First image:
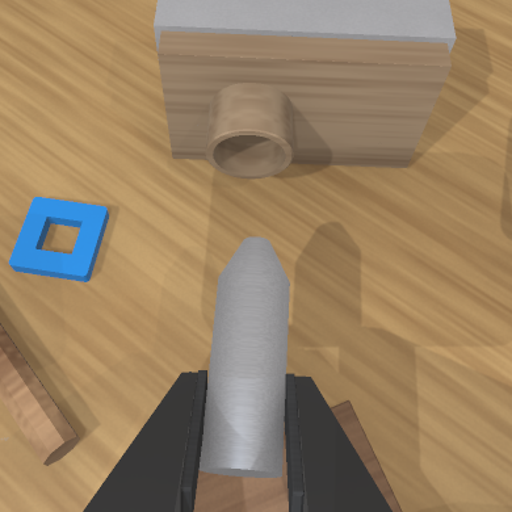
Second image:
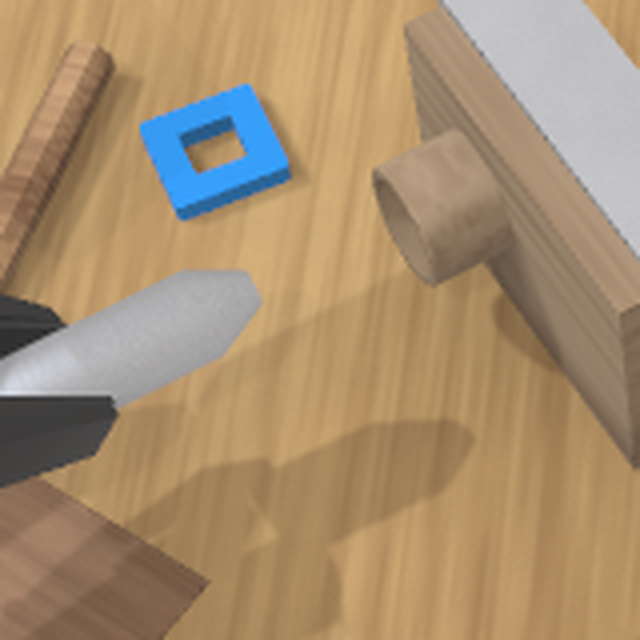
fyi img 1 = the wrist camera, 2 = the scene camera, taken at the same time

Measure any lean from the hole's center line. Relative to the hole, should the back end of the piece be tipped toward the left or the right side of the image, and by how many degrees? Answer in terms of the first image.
Toward the right side, 2 degrees
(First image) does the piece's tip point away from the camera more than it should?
no
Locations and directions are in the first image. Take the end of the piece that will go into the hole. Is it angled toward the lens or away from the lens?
Toward the lens
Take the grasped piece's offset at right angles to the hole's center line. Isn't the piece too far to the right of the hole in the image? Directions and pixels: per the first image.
Yes
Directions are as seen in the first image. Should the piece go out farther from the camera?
Yes
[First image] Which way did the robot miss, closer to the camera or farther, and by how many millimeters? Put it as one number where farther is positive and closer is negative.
-8 mm
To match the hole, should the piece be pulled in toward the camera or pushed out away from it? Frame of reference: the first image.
Pushed out
